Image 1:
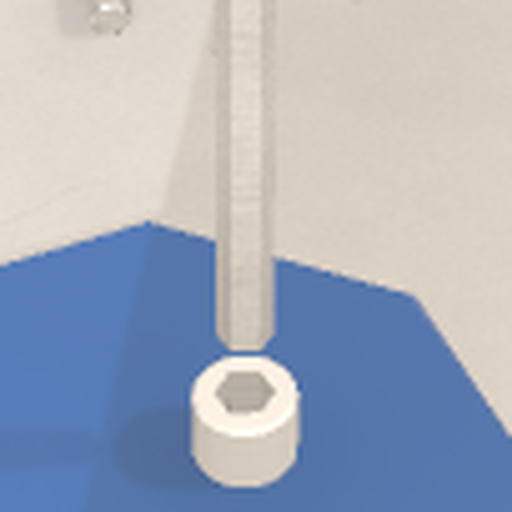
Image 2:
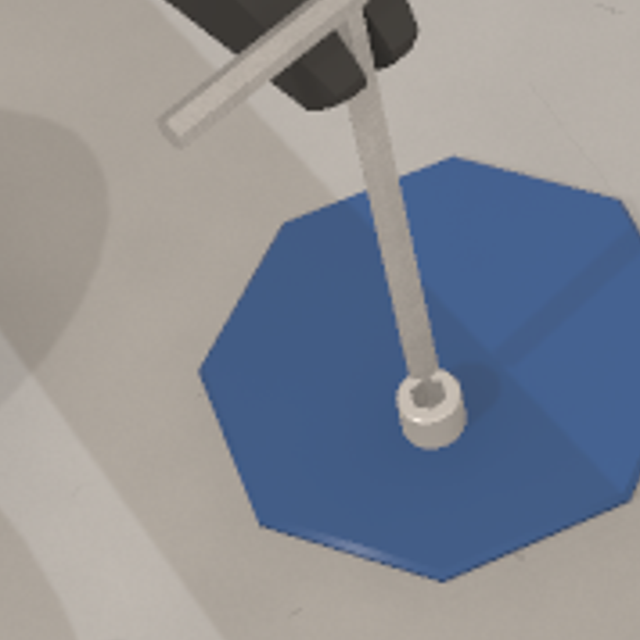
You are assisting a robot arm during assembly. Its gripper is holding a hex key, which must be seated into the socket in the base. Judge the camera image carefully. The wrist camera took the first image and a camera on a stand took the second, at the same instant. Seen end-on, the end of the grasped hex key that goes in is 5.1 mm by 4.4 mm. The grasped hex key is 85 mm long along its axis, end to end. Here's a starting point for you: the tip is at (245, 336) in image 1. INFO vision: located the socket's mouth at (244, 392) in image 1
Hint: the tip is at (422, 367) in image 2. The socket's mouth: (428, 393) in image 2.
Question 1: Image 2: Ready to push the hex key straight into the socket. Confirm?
Yes. It's lined up and straight, so push it straight in.
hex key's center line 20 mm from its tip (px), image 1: (245, 166)
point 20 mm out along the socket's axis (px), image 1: (243, 228)
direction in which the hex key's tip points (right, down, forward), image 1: [-0.02, 0.86, 0.51]
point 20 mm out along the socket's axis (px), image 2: (411, 314)
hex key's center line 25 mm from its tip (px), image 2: (400, 266)
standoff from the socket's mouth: 7 mm
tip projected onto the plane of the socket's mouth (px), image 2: (428, 394)
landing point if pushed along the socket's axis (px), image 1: (245, 390)
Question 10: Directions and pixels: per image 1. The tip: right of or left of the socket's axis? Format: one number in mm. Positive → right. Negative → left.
0
